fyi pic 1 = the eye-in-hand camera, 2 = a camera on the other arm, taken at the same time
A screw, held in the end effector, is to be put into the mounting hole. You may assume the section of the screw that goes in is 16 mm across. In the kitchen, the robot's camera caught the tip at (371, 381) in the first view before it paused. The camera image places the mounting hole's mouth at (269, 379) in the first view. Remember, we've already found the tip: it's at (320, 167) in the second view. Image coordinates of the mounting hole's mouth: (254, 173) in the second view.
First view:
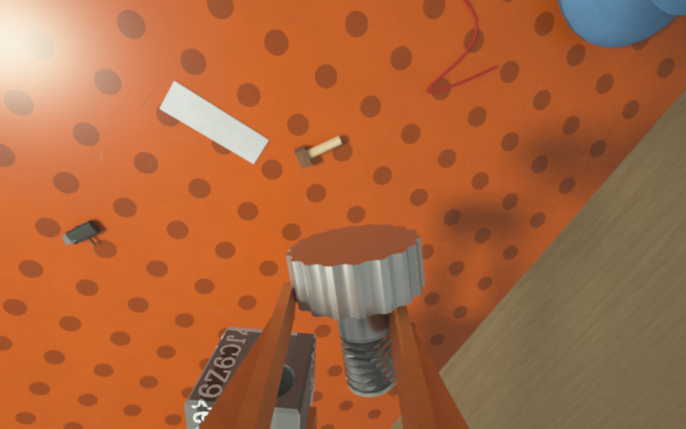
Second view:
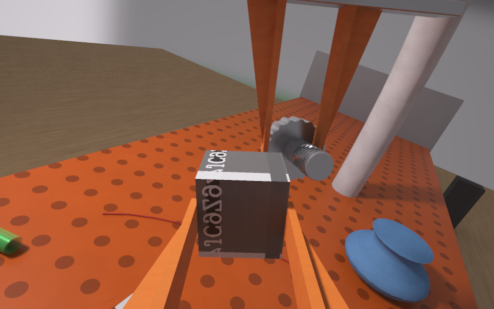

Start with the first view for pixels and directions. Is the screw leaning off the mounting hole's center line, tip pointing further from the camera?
no
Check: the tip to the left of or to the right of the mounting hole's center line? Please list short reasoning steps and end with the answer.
Tip at (371, 381), mounting hole at (269, 379)
Gap along the axis ≈ 5.1 mm
Pushed straight in, it lands at (370, 393)
Its miss has a component of 100.9 px to the right
Scale that way ≈ 3.1 px/mm
Offset = 100.9 / 3.1 = 32.5 mm
Final answer: right
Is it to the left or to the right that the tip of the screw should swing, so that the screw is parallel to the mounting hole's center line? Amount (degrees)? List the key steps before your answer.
Tip at (371, 381)
30 mm back along its center line: (359, 292)
If it were straight, that would be at (380, 299)
The difference has a component of 19.0 px to the left
At about 3.42 px/mm, that's 19.0 / 3.42 = 5.6 mm
Its rear end leans asin(5.6 / 30) = 11° that way, so its tip points to the right
Final answer: 11° left
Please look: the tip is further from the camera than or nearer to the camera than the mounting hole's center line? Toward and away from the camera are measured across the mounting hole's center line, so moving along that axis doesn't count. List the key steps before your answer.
The first view: tip at (371, 381), mounting hole at (269, 379)
The second view: tip at (320, 167), mounting hole at (254, 173)
Let g be the gap along the axis, d the offset away from the first view's camera, and s the offset to the right in the first view
s ≈ 32.6 mm
In the first view it looks -3.6 mm out along the axis: 0.72 g + 0.68 d - 0.12 s = -3.6
In the second view it looks 1.6 mm out along the axis: 0.45 g - 0.88 d - 0.16 s = 1.6
Solving: g = 5.2 mm, d = -5.1 mm
Final answer: nearer
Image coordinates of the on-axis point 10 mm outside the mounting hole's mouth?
(269, 354)
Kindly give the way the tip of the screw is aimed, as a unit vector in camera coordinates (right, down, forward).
[0.13, 0.97, 0.22]
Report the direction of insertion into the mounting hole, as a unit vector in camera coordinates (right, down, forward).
[-0.06, 0.93, 0.36]
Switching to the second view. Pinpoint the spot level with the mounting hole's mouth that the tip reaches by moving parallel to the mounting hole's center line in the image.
(322, 171)
